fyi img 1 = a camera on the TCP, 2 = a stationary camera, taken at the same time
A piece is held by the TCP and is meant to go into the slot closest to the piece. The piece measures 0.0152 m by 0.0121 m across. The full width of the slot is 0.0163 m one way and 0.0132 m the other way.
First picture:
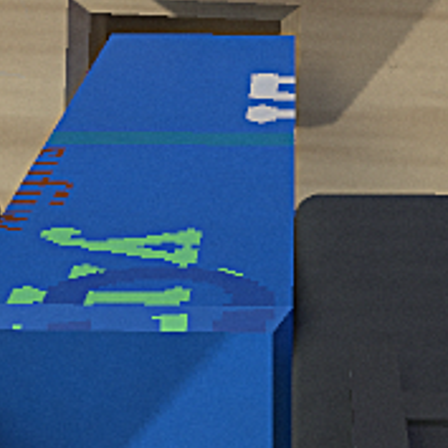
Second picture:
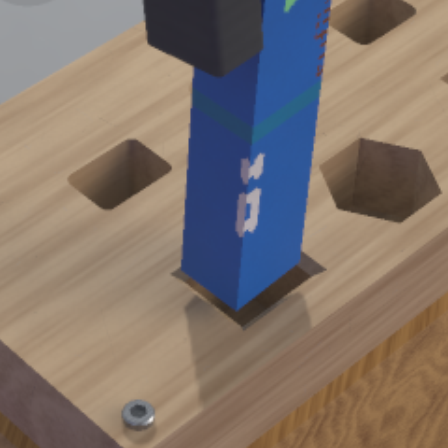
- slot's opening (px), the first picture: (181, 97)
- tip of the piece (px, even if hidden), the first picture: (203, 104)
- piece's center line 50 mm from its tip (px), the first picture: (157, 289)
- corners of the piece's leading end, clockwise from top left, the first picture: (123, 42), (284, 43), (284, 166), (123, 165)
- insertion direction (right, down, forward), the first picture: [0.04, -0.06, 1.00]
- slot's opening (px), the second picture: (248, 272)
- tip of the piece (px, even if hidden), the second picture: (240, 269)
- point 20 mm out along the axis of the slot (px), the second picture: (255, 184)
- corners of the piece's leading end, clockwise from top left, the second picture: (188, 273), (244, 231), (291, 265), (235, 309)
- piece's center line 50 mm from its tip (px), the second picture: (261, 35)
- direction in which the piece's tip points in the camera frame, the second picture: [-0.02, 0.75, 0.66]
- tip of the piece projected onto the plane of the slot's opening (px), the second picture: (239, 277)
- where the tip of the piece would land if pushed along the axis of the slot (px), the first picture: (204, 99)
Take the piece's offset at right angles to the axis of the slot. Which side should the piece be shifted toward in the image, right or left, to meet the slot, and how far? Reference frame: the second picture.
Right, 1.4 mm
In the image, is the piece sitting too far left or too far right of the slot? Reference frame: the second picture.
Left
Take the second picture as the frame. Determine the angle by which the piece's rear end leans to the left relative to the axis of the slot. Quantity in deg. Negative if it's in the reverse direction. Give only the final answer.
-1
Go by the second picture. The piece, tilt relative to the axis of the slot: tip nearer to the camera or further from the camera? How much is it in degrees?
further, 1 degree
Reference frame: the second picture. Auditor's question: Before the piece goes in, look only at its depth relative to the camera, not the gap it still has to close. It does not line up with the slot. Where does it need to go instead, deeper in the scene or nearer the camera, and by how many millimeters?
Deeper in the scene, 1.4 mm
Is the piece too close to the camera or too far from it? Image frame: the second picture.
Too close
